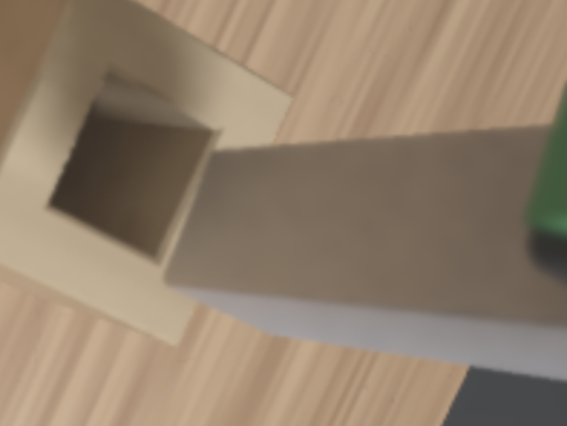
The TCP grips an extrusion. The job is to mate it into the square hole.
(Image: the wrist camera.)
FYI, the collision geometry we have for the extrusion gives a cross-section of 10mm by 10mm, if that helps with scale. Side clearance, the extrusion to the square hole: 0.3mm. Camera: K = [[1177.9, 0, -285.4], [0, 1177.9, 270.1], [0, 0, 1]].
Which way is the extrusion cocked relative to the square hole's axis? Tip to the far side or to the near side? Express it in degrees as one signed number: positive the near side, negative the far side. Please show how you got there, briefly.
Tip at (246, 243)
10 mm back along its center line: (357, 247)
If it were straight, that would be at (366, 269)
The difference has a component of 11.8 px to the near side
At about 13.07 px/mm, that's 11.8 / 13.07 = 0.9 mm
Its tail end leans asin(0.9 / 10) = 5° that way, so its tip points to the far side
=> -5
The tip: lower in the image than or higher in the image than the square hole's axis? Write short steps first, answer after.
Tip at (246, 243), square hole at (135, 167)
Gap along the axis ≈ 9.3 mm
Pushed straight in, it lands at (158, 223)
Its miss has a component of 51.4 px toward the bottom of the picture
Scale that way ≈ 13.53 px/mm
Offset = 51.4 / 13.53 = 3.8 mm
=> lower
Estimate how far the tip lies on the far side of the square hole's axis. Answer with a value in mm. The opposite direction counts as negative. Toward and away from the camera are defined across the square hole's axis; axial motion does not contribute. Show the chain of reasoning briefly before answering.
Tip at (246, 243), square hole at (135, 167)
Gap along the axis ≈ 9.3 mm
Pushed straight in, it lands at (158, 223)
Its miss has a component of 34.9 px to the far side
Scale that way ≈ 11.25 px/mm
Offset = 34.9 / 11.25 = 3.1 mm
=> 3.1
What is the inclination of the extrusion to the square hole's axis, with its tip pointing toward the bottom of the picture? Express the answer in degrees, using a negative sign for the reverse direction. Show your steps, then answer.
Tip at (246, 243)
10 mm back along its center line: (357, 247)
If it were straight, that would be at (366, 269)
The difference has a component of 19.3 px toward the top of the picture
At about 16.91 px/mm, that's 19.3 / 16.91 = 1.1 mm
Its tail end leans asin(1.1 / 10) = 6° that way, so its tip points toward the bottom of the picture
=> 6
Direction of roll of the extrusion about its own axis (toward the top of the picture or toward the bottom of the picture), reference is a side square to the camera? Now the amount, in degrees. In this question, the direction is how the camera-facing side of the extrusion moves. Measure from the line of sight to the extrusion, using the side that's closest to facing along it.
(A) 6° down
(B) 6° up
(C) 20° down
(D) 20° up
D
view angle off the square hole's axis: 37°
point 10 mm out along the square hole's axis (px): (230, 181)
